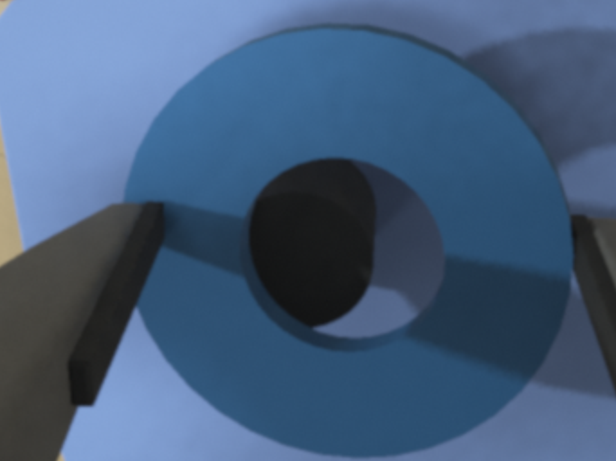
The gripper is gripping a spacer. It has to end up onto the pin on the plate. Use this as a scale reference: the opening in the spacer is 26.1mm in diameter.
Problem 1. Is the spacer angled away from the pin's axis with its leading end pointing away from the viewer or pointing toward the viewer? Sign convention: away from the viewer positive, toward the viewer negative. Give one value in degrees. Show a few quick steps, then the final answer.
Leading end at (347, 245)
10 mm back along its center line: (332, 274)
If it were straight, that would be at (343, 280)
The difference has a component of 4.1 px toward the viewer
At about 7.41 px/mm, that's 4.1 / 7.41 = 0.6 mm
Its rear end leans asin(0.6 / 10) = 3° that way, so its leading end points away from the viewer
Answer: 3

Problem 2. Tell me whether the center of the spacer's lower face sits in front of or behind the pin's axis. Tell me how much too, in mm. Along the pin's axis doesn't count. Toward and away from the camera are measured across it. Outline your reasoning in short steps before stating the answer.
Leading end at (347, 245), pin at (297, 262)
Gap along the axis ≈ 6.4 mm
Pushed straight on, it lands at (349, 224)
Its miss has a component of 44.9 px toward the viewer
Scale that way ≈ 6.71 px/mm
Offset = 44.9 / 6.71 = 6.7 mm
Answer: in front, 6.7 mm

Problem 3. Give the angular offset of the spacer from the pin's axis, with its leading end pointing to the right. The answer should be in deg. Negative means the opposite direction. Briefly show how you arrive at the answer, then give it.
Leading end at (347, 245)
10 mm back along its center line: (332, 274)
If it were straight, that would be at (343, 280)
The difference has a component of 11.9 px to the left
At about 8.31 px/mm, that's 11.9 / 8.31 = 1.4 mm
Its rear end leans asin(1.4 / 10) = 8° that way, so its leading end points to the right
Answer: 8
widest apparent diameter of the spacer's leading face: 445 px
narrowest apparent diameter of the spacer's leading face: 408 px
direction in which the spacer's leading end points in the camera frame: [0.15, -0.33, 0.93]
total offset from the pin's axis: 9.1 mm
